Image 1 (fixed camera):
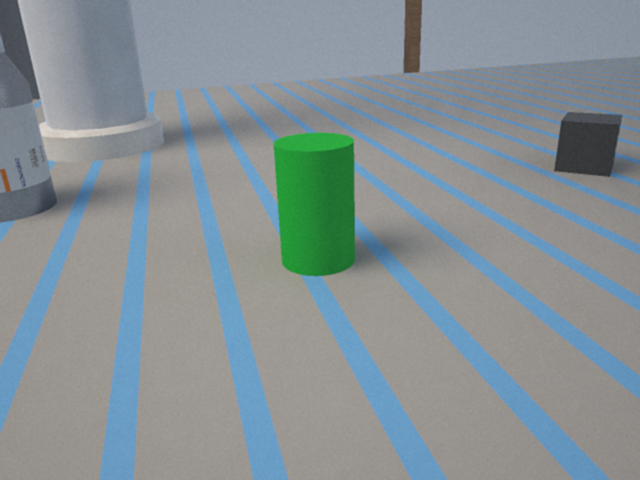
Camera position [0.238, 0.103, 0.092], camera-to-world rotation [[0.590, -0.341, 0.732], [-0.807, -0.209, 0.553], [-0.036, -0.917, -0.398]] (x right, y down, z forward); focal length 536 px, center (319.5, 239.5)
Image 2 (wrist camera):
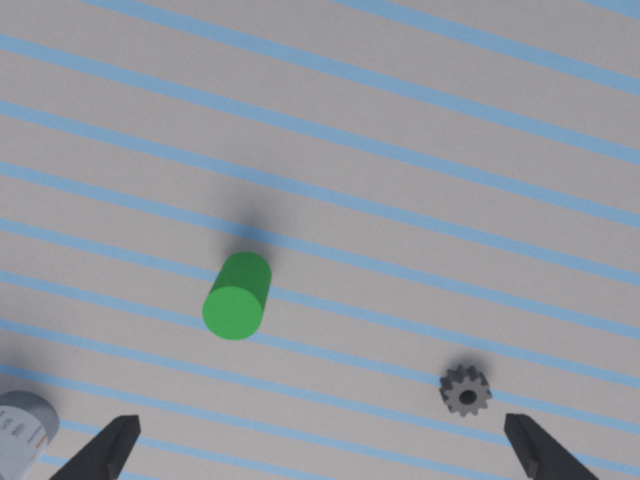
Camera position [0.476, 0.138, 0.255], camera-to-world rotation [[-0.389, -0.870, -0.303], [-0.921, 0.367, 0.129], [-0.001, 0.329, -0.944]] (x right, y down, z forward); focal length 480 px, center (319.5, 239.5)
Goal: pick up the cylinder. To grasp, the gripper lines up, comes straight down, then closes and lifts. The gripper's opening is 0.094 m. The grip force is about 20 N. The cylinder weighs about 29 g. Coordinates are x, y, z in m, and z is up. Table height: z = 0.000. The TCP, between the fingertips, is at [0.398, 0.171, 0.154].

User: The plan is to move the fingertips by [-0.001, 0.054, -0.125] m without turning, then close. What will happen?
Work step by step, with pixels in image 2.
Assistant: Open fingertips: [136, 291] and [316, 291]
Their height above the table: 0.029 m
Way in: clear.
The fingers overlap it by 0.019 m from their tips.
Width at the pads: 0.028 m
Once gripped, the pads press on it head-on.
Weight: about 29 g
Center of mass: [240, 292], 0.003 m horizontally from the middle of where it's gripped
The pads can hold that.
Answer: It's held firmly, and lifts cleanly.

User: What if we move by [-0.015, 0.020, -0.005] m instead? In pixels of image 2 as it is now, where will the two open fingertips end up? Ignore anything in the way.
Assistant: [112, 474] and [444, 473]

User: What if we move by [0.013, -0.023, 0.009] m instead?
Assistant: [186, 372] and [601, 370]
